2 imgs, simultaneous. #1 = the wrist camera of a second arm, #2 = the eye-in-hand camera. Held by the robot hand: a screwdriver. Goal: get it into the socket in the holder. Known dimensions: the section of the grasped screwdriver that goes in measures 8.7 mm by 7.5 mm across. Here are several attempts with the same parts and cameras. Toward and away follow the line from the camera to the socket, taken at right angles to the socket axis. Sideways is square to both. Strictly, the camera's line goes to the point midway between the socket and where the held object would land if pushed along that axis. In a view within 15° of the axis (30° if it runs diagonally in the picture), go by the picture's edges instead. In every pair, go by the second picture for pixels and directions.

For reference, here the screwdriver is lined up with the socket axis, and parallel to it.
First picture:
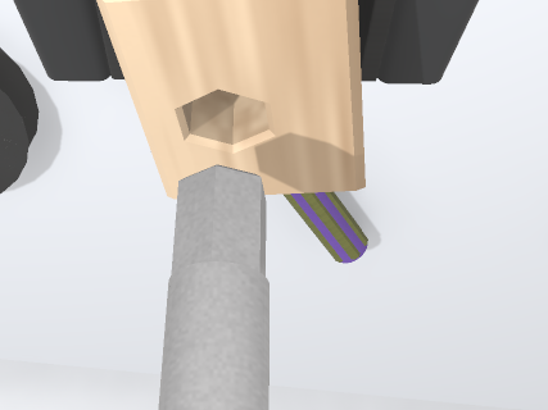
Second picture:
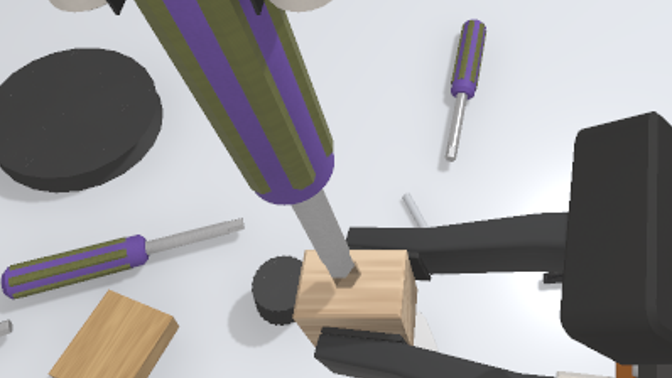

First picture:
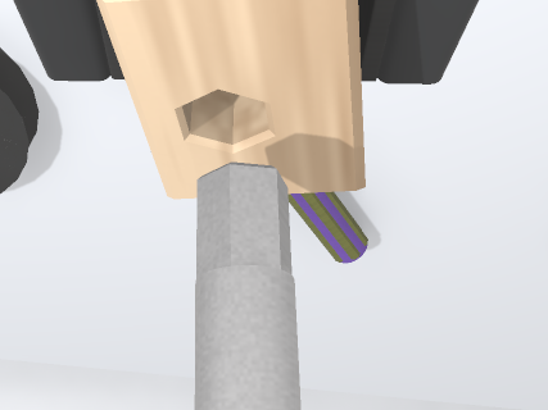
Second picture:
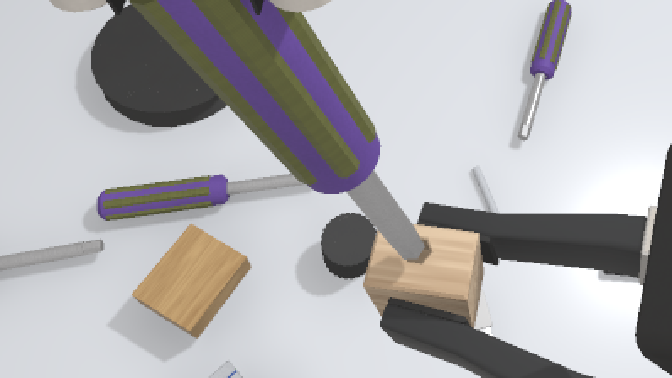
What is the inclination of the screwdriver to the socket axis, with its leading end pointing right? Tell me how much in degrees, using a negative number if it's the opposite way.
8

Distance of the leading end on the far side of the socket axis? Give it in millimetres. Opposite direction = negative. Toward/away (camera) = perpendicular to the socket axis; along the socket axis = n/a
-1.4
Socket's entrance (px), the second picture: (416, 249)

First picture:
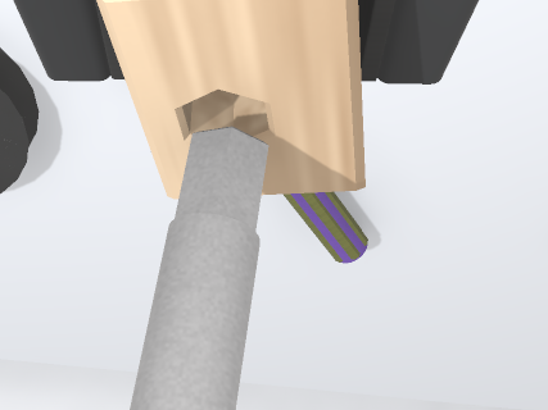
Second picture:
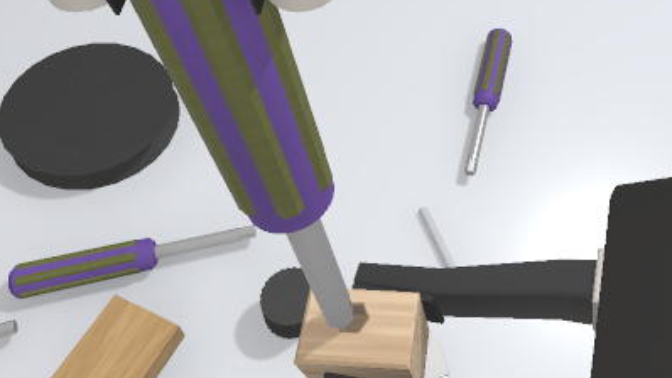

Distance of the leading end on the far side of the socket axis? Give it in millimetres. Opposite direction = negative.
2.0

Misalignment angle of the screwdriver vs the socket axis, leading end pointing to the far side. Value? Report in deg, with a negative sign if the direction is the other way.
-7
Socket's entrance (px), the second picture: (351, 317)

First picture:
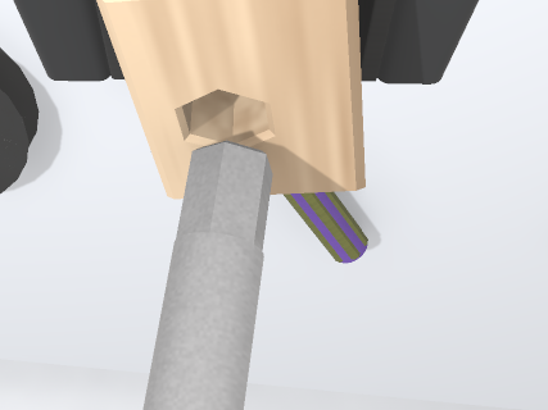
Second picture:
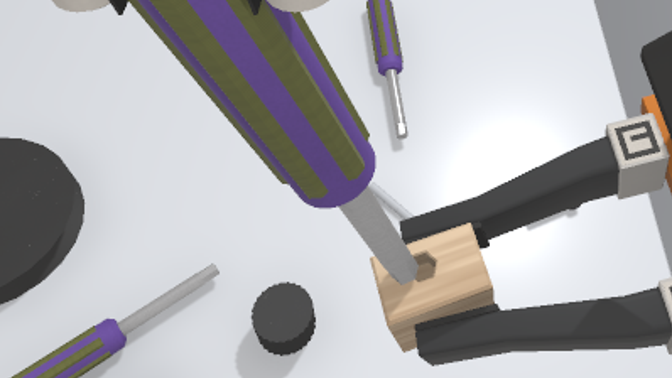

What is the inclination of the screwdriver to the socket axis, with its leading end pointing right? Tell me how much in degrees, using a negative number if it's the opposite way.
6

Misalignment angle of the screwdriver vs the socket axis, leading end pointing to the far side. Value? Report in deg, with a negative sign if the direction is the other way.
-8
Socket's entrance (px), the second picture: (421, 266)
